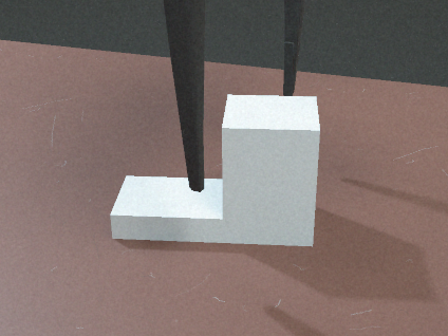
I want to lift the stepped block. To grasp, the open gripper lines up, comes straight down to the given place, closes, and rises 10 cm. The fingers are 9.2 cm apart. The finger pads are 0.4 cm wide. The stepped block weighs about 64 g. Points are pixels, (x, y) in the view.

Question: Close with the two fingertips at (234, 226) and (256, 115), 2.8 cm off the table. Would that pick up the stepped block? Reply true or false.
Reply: true
